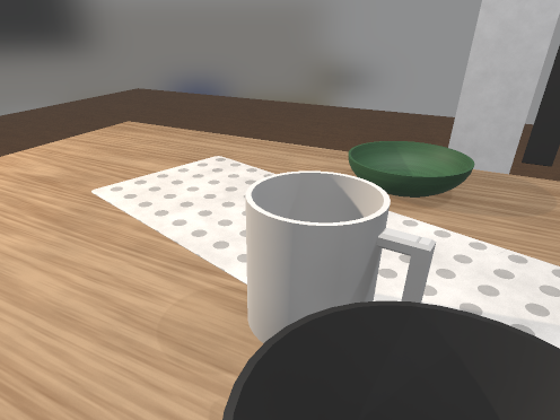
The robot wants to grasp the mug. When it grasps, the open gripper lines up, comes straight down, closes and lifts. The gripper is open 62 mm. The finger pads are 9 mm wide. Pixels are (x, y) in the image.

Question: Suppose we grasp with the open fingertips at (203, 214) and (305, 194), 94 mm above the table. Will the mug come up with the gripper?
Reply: No.
